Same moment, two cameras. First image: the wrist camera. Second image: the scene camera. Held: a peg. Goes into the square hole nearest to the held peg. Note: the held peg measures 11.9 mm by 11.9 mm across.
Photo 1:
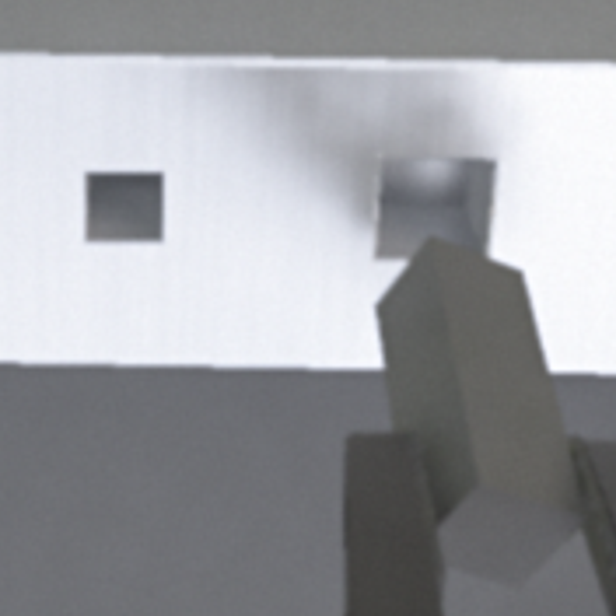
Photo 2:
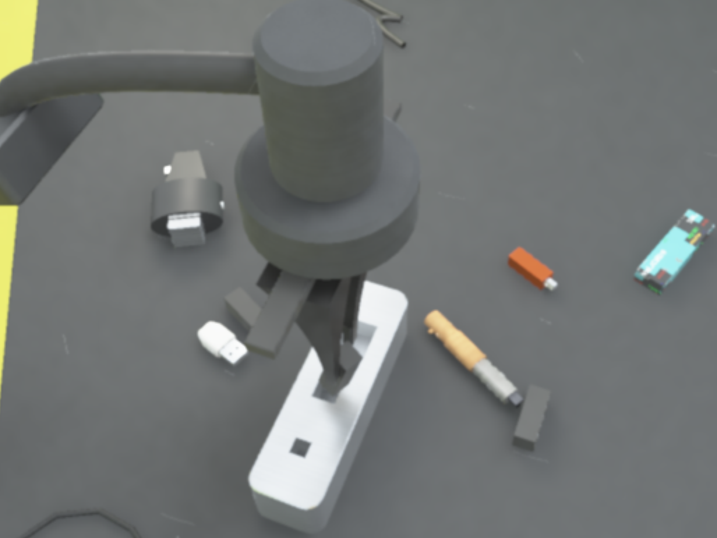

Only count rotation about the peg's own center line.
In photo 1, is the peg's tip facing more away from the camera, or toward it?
away
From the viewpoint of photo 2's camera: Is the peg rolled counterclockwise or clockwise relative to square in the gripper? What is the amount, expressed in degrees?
clockwise, 26°
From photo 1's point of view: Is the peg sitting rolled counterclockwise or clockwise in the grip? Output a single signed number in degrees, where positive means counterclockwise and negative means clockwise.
-26
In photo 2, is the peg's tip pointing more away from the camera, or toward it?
away
